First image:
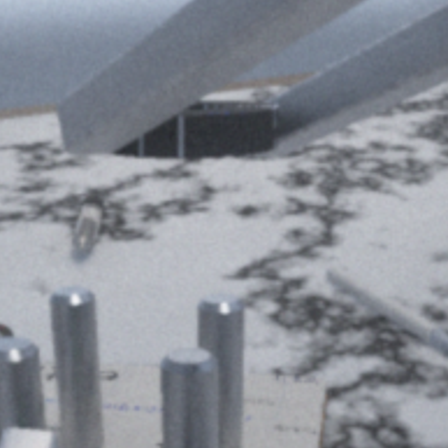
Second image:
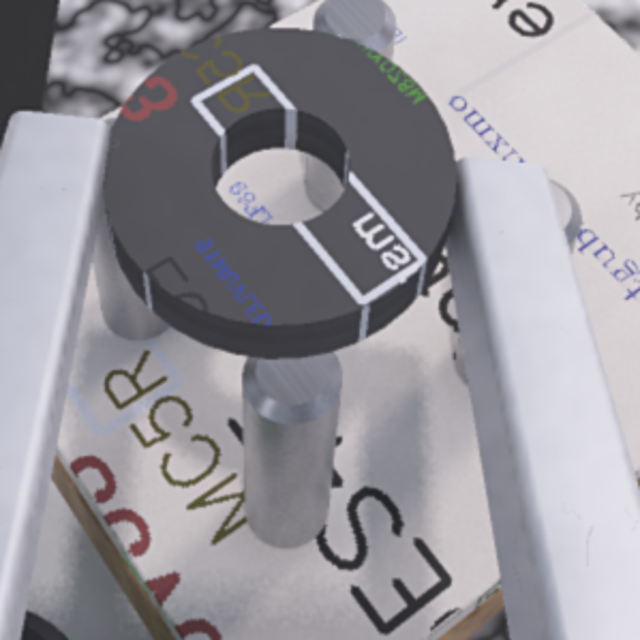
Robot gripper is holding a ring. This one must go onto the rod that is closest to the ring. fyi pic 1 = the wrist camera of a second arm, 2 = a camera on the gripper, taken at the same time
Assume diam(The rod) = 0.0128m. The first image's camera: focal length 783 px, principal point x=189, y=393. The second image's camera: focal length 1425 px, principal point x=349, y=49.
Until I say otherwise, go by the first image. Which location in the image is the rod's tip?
x=188, y=355
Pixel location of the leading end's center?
x=187, y=147
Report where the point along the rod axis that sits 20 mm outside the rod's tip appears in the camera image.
x=187, y=264
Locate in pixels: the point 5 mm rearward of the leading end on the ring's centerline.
x=187, y=119
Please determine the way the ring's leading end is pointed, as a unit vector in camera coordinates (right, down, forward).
[0.01, 0.91, 0.41]
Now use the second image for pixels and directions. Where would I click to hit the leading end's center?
x=279, y=204
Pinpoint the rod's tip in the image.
x=292, y=370
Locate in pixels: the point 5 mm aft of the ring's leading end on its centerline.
x=280, y=177
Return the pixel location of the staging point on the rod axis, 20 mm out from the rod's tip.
x=295, y=294
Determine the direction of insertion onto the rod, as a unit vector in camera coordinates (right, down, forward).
[-0.05, 0.62, 0.79]
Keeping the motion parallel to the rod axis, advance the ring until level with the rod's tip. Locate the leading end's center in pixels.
x=275, y=390
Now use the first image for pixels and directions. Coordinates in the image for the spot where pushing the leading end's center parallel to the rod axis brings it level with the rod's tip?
x=190, y=360
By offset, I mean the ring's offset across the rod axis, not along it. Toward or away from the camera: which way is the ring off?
Toward the camera
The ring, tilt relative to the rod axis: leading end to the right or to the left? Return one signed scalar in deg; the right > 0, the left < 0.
0.0
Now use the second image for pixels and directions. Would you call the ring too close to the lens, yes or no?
Yes
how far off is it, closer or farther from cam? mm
closer, 2.7 mm
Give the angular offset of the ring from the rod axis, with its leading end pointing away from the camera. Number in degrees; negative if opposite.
0.1
